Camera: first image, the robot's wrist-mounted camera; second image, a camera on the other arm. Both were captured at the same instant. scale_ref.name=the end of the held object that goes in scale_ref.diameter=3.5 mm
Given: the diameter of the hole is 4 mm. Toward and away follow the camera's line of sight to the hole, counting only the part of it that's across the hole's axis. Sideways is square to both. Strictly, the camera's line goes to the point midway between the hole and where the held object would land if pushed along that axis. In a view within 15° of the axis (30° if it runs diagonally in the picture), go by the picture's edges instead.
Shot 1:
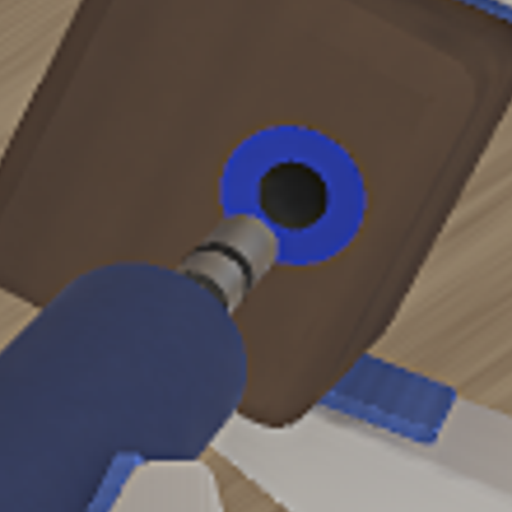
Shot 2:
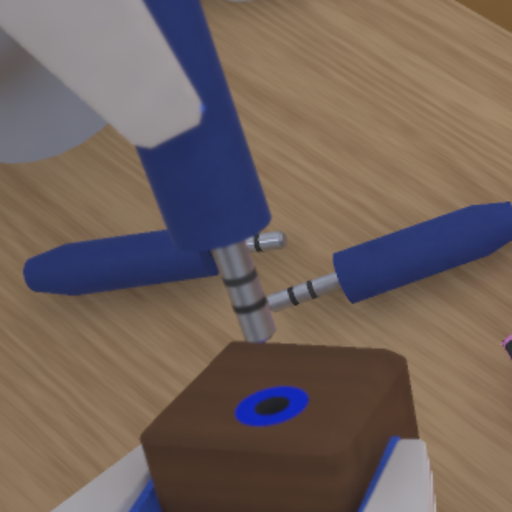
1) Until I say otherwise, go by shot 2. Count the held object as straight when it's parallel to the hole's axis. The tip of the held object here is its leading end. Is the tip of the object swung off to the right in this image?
Yes.
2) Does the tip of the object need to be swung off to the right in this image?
No.
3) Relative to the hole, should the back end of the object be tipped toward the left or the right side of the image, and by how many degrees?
Toward the right side, 6 degrees
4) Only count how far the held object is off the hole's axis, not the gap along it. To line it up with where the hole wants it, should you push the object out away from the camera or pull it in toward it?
Push out
